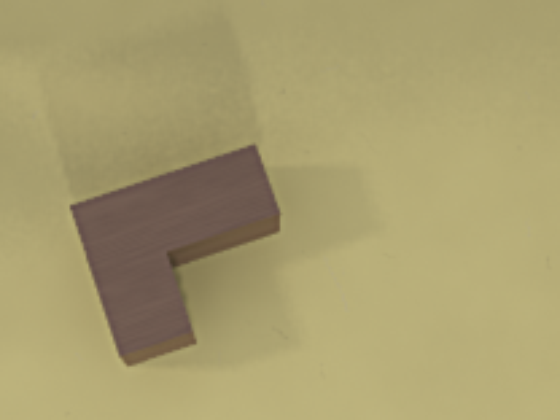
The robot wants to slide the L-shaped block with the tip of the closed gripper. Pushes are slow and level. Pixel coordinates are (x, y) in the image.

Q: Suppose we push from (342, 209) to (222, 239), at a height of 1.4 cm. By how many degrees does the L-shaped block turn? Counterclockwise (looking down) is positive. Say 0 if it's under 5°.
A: 0
